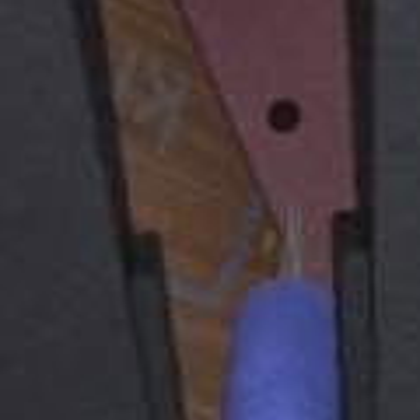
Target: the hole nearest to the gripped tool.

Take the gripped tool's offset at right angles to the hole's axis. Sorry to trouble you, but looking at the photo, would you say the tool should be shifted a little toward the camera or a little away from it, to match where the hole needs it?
toward
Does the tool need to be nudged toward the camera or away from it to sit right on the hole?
Toward it
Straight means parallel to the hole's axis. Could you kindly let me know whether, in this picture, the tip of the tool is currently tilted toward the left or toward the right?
The tip is tilted toward the right.
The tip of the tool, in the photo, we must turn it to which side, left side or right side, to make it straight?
left
